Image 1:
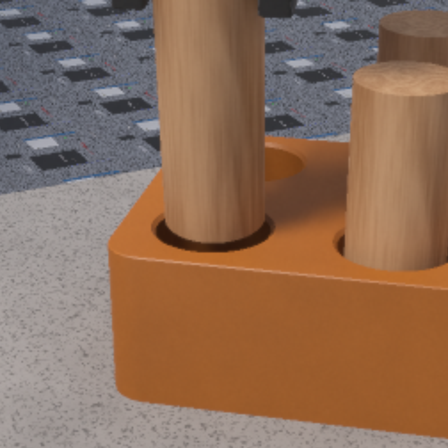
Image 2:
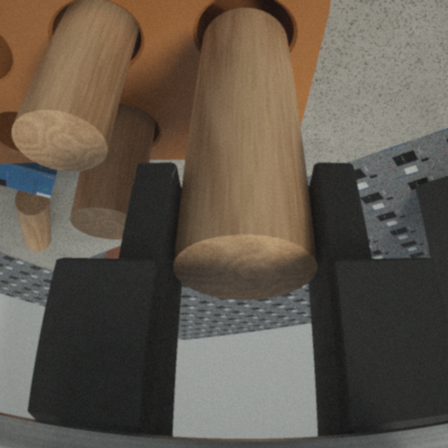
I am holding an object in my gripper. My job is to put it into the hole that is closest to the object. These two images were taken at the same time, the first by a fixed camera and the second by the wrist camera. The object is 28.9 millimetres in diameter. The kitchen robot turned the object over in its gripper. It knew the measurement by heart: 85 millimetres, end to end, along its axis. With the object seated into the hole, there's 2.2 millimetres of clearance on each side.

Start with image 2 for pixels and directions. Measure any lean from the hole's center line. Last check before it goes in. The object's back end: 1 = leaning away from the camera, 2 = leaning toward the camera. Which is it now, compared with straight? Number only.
2

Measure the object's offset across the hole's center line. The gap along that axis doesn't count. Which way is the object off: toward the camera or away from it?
Away from the camera, 2.7 mm.
